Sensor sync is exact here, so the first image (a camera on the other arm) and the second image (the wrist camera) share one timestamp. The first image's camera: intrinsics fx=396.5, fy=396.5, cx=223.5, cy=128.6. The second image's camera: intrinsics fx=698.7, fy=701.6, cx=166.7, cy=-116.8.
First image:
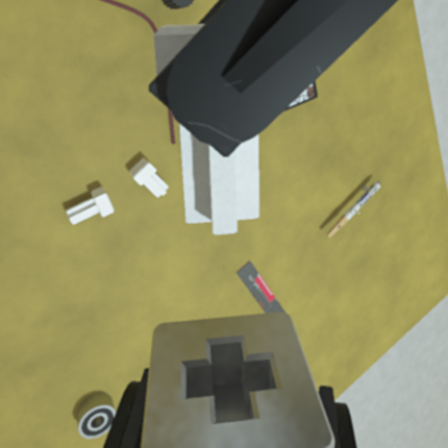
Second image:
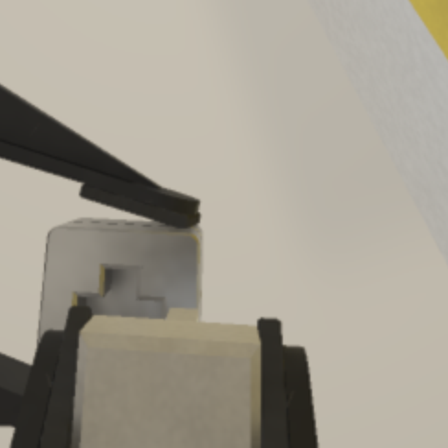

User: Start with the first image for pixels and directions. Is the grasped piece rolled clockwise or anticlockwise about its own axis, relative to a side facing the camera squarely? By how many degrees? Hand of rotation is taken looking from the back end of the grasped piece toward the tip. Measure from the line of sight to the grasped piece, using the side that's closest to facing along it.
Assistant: 4 degrees anticlockwise
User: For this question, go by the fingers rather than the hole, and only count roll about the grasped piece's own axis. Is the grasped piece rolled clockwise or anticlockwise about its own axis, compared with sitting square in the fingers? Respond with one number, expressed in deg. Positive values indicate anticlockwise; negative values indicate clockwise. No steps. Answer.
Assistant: 0
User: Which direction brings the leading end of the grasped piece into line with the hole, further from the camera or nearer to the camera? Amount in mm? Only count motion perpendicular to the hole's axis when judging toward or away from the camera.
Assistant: 11.7 mm nearer
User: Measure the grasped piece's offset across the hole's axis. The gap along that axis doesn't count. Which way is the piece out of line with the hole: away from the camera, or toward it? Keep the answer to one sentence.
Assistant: It is out of line away from the camera.
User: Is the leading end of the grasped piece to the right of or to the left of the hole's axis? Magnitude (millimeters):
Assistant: 0.4 mm left
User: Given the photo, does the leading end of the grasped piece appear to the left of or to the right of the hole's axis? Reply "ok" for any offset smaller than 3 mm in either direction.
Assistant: ok
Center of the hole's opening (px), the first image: [229, 374]
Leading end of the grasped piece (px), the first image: [221, 216]
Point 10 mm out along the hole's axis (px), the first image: [227, 322]
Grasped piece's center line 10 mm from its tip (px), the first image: [219, 162]
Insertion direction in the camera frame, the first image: [0.03, 0.96, 0.27]
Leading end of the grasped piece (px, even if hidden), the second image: [182, 361]
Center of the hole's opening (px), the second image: [117, 319]
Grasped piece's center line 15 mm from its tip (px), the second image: [176, 395]
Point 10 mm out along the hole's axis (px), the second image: [108, 332]
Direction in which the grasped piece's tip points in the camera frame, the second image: [0.07, 0.38, 0.92]
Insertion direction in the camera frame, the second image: [0.07, 0.38, 0.92]
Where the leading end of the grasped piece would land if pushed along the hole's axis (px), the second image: [189, 327]
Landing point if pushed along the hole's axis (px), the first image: [225, 320]
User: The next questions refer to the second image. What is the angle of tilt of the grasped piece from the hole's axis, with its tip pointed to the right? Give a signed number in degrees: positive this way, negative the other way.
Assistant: 0
